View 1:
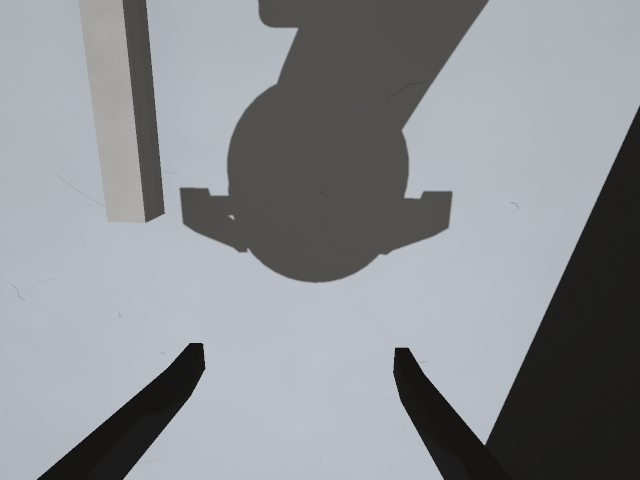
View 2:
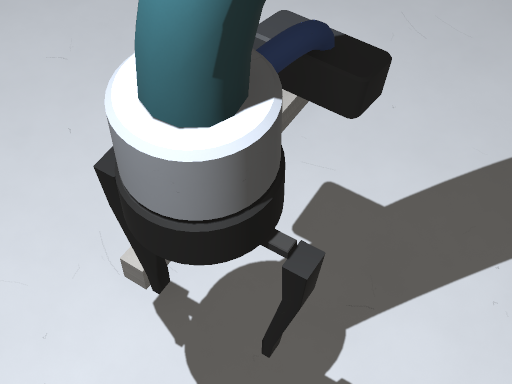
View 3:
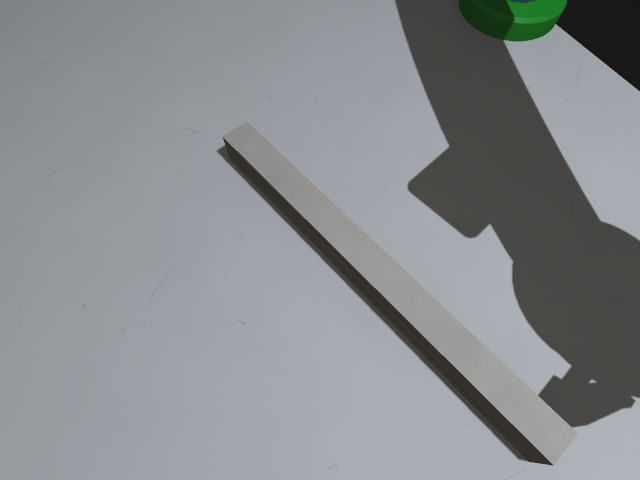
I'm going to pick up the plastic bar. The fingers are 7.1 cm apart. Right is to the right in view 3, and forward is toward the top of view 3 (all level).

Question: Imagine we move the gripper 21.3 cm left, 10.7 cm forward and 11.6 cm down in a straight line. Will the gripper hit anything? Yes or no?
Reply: Yes
